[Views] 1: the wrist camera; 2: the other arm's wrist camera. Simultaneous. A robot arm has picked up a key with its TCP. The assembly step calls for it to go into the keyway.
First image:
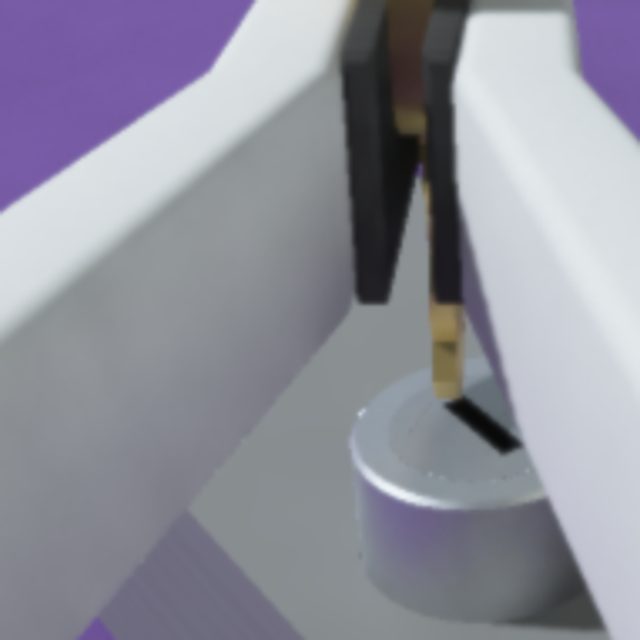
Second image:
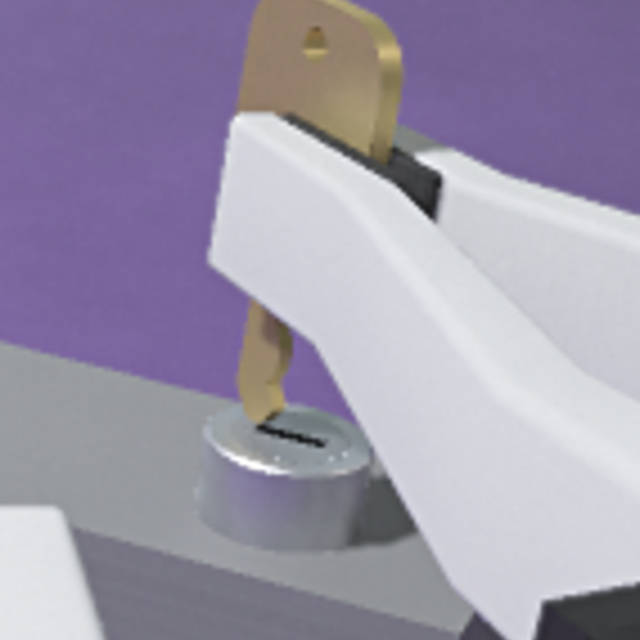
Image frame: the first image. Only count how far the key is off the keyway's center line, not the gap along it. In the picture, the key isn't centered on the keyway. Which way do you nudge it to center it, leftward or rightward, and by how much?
Rightward, 2.3 mm
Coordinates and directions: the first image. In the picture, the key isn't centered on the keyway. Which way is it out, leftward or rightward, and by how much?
Leftward, 2.3 mm
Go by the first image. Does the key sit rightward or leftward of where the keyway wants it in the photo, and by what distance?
Leftward, 2.3 mm
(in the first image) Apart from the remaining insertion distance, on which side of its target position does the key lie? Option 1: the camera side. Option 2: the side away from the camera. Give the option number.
2
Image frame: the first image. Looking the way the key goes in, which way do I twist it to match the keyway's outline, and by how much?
Counterclockwise, 37°
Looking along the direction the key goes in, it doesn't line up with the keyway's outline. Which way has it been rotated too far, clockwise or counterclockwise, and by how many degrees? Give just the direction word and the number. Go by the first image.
clockwise 37
